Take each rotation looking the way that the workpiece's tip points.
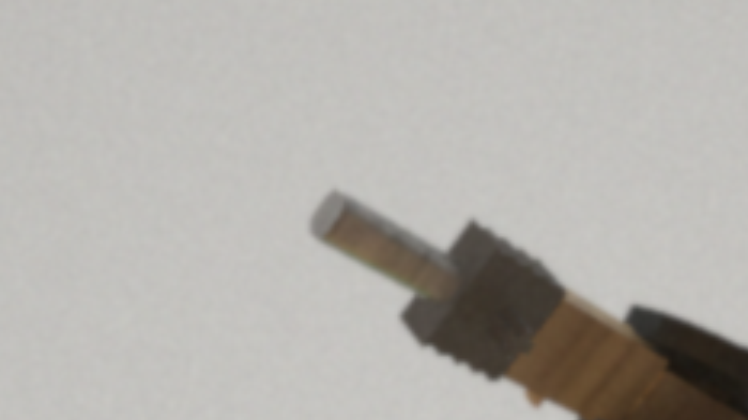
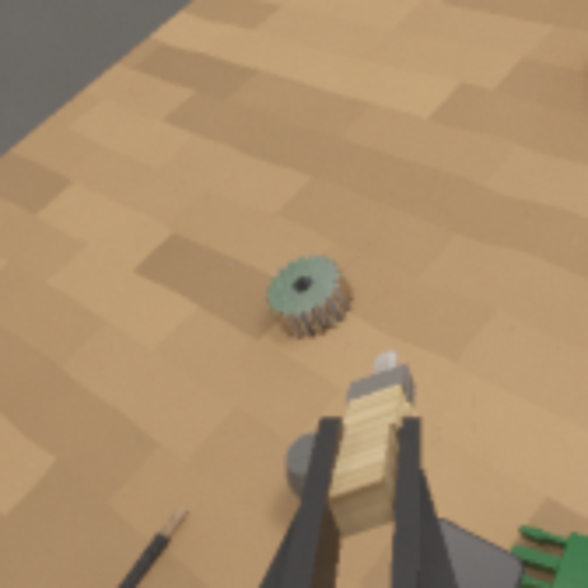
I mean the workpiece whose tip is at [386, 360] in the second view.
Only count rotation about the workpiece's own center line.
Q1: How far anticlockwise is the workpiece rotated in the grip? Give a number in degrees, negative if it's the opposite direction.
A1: +20
